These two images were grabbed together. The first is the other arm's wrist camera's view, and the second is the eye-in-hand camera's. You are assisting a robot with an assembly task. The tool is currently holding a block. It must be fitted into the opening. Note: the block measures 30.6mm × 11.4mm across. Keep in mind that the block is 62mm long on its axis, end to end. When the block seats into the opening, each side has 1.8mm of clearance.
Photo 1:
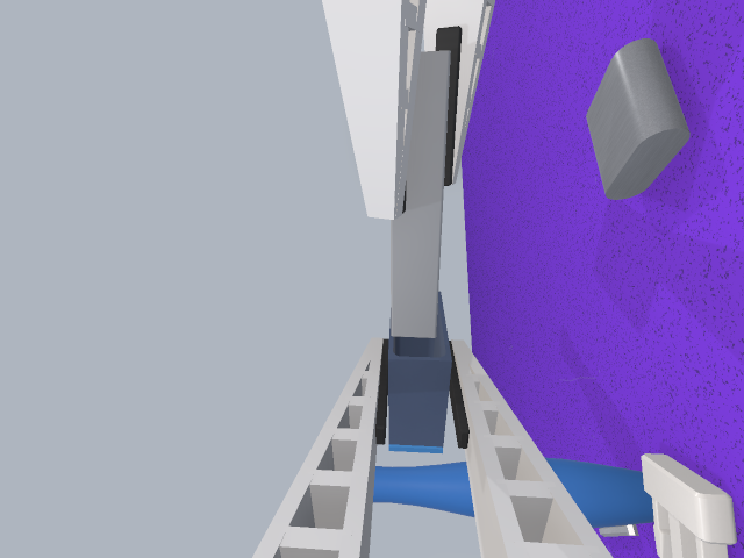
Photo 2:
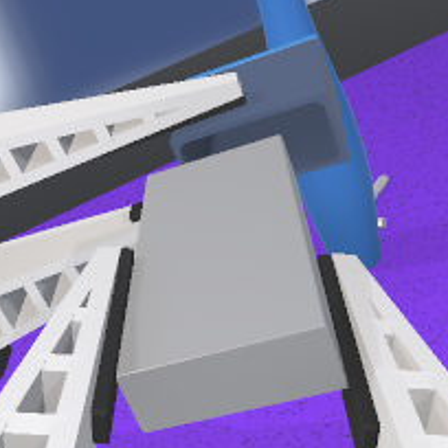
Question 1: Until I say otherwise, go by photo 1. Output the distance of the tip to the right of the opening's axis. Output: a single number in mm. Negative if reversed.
-1.1

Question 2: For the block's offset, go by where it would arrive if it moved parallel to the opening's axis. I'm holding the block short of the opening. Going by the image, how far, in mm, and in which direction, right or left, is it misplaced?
1.1 mm, left

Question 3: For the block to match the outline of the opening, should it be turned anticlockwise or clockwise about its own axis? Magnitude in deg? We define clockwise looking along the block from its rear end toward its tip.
Anticlockwise, 2°

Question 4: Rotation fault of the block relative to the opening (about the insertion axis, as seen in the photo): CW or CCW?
CW

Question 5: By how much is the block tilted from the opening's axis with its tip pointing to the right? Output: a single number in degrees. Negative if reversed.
1

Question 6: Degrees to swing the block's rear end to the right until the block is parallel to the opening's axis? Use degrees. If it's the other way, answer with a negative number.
1

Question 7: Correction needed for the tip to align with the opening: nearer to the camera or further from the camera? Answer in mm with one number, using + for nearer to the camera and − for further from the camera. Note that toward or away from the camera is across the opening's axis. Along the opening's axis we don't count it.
-7.9

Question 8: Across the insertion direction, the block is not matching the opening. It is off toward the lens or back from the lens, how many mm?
Toward the lens, 7.9 mm.

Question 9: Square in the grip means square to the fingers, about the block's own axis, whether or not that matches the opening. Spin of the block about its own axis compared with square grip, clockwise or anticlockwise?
Anticlockwise

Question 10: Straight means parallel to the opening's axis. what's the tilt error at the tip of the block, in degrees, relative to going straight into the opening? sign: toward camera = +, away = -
+6°

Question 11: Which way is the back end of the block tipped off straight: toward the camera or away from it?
The back end is tipped away from the camera.
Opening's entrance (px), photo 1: (417, 320)
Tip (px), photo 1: (414, 308)
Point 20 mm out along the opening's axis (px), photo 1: (419, 265)
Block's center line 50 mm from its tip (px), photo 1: (418, 122)
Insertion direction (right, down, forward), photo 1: [0.03, 0.87, 0.50]
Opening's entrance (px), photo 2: (258, 151)
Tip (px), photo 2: (220, 177)
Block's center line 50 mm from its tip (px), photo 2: (227, 325)
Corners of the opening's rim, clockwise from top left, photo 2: (176, 145), (321, 99), (342, 157), (200, 198)
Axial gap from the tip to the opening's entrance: 10.1 mm
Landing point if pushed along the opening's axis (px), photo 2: (223, 155)
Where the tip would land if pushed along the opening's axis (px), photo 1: (413, 336)
